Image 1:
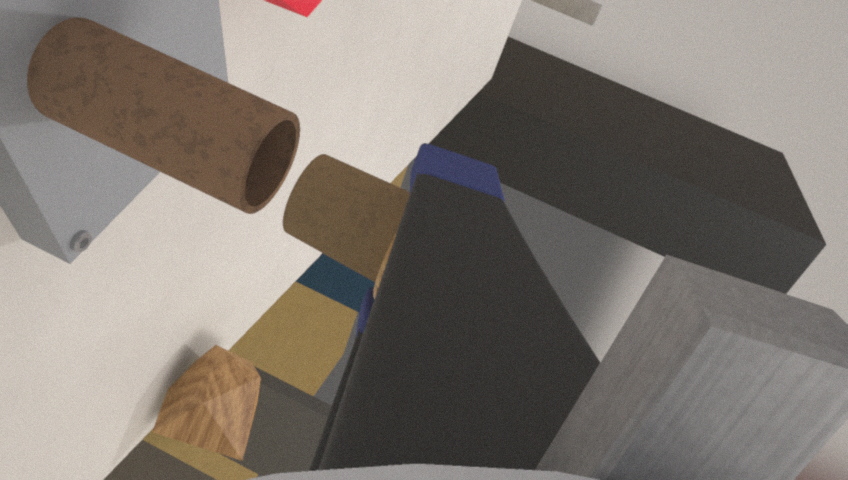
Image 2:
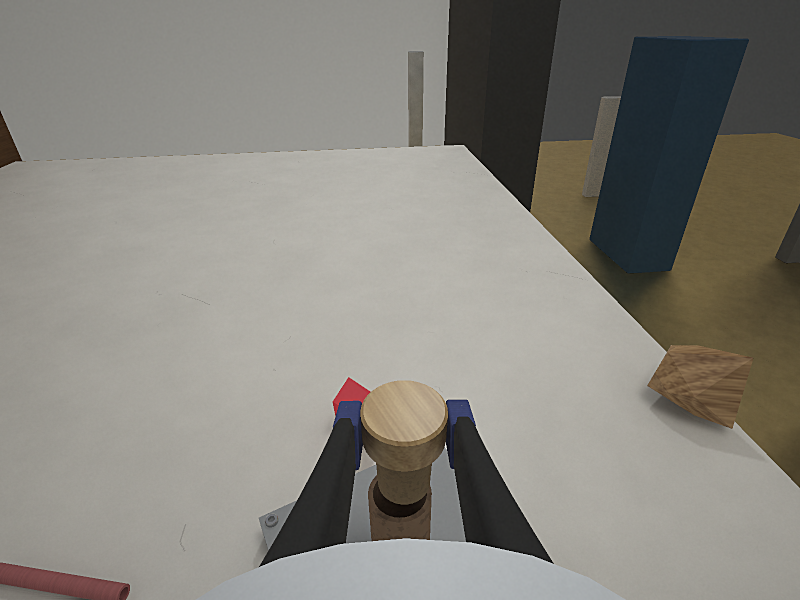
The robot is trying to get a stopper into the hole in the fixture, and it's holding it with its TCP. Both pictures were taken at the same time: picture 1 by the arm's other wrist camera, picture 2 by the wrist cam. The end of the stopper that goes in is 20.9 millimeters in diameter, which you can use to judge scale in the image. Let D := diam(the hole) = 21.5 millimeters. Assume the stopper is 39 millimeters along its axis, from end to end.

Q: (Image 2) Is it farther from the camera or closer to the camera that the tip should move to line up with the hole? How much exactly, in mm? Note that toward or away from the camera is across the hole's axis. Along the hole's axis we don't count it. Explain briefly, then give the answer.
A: Image 2: tip at [403, 480], hole at [399, 492]
Image 1: tip at [307, 194], hole at [271, 163]
Let g be the gap along the axis, d the offset away from image 2's camera, and s the offset to the right in image 2
s ≈ 1.7 mm
In image 2 it looks 4.2 mm out along the axis: 0.58 g + 0.81 d - 0.01 s = 4.2
In image 1 it looks 9.7 mm out along the axis: 0.93 g + 0.33 d + 0.16 s = 9.7
Solving: g = 11.1 mm, d = -2.8 mm
Answer: 2.8 mm farther
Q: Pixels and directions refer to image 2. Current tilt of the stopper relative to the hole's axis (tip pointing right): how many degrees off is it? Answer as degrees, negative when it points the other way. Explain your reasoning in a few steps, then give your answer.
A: Tip at [403, 480]
30 mm back along its center line: [404, 426]
If it were straight, that would be at [403, 424]
The difference has a component of 0.8 px right
At about 2.9 px/mm, that's 0.8 / 2.9 = 0.3 mm
Its rear end leans asin(0.3 / 30) = 1° that way, so its tip points left
Answer: -1
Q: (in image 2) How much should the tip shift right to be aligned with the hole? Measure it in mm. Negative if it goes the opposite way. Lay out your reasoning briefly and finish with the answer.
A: Tip at [403, 480], hole at [399, 492]
Gap along the axis ≈ 11.2 mm
Pushed straight in, it lands at [404, 498]
Its miss has a component of 4.2 px right
Scale that way ≈ 2.53 px/mm
Offset = 4.2 / 2.53 = 1.7 mm
Answer: -1.7
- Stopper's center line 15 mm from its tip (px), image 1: [365, 223]
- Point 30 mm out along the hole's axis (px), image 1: [388, 218]
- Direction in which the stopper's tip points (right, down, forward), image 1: [-0.89, -0.44, 0.13]
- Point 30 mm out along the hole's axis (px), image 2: [398, 440]
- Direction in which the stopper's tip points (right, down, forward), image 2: [0.00, 0.84, 0.55]
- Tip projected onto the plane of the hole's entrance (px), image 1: [263, 173]
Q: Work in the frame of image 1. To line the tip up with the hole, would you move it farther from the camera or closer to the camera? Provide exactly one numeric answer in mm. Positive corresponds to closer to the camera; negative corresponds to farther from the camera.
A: -1.8
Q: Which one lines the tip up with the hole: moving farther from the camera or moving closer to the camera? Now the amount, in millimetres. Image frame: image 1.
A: 1.8 mm farther
